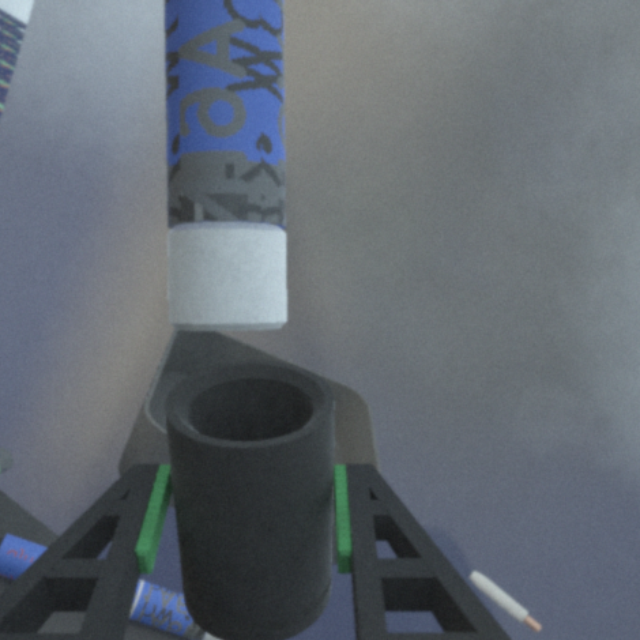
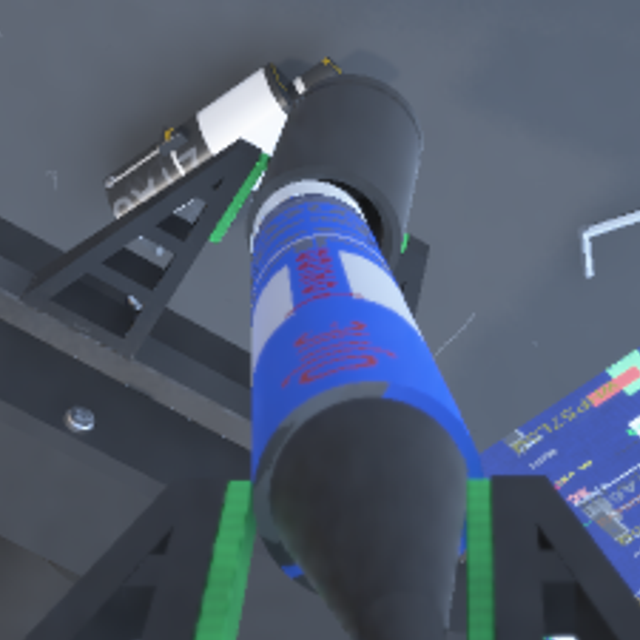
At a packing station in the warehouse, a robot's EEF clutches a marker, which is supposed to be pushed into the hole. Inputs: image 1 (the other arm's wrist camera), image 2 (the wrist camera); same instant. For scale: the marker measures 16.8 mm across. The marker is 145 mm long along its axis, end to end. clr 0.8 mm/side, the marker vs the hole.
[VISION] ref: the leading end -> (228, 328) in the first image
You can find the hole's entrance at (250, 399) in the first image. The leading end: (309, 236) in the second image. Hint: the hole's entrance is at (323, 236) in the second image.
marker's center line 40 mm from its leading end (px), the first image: (224, 47)
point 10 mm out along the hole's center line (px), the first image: (247, 336)
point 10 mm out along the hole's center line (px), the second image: (313, 268)
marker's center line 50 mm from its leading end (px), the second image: (326, 308)
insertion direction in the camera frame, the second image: [0.07, -0.46, 0.88]
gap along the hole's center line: 9.3 mm
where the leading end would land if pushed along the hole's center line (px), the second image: (319, 206)
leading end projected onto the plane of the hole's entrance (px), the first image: (231, 385)
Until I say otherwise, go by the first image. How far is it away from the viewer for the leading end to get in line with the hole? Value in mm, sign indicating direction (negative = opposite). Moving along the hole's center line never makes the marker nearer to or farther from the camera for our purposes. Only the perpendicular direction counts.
-4.4
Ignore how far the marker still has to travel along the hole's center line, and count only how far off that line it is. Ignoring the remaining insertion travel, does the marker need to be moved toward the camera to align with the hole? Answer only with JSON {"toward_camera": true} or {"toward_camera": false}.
{"toward_camera": true}
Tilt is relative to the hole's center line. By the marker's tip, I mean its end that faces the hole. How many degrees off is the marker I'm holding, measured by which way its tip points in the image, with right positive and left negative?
-2°
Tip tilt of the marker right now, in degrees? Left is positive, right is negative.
+2°
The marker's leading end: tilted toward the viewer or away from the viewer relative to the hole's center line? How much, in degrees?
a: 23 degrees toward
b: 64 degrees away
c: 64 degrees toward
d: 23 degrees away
a
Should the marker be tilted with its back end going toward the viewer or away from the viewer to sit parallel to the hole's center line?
toward
